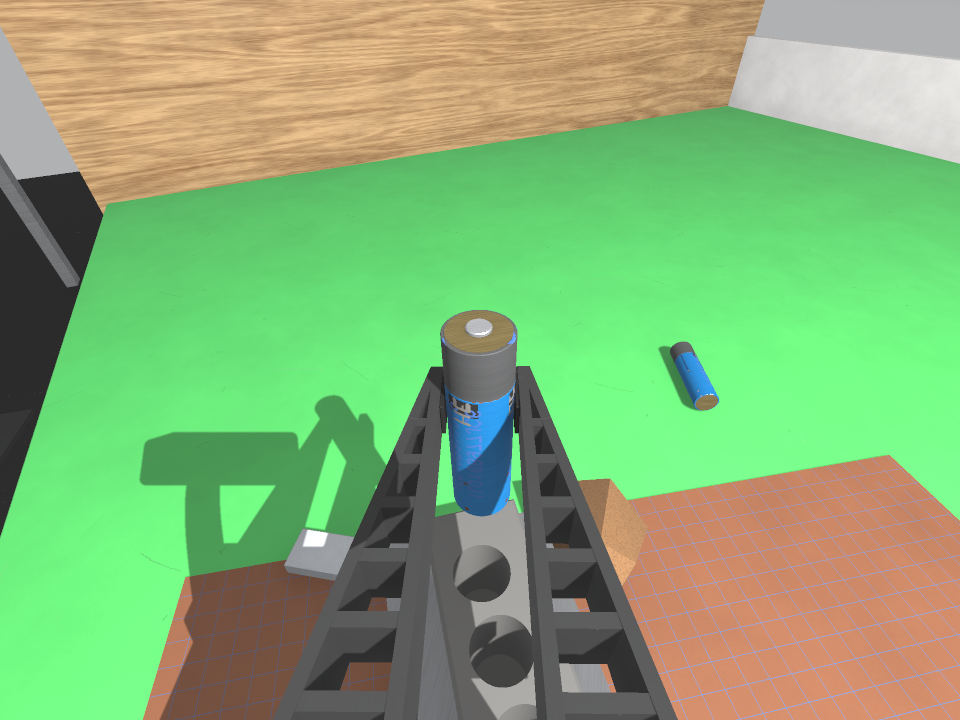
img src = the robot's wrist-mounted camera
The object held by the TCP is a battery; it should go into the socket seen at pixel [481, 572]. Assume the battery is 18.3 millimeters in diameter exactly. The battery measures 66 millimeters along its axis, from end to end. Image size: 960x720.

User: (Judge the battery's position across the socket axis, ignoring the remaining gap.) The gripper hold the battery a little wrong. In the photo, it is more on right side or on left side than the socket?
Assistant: Right side
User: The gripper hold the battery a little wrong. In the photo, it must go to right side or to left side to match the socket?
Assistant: Left side
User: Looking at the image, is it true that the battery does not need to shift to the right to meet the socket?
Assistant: Yes
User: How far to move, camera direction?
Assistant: 14.9 mm toward the camera.
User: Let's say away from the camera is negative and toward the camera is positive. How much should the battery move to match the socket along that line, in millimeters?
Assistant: +14.9 mm
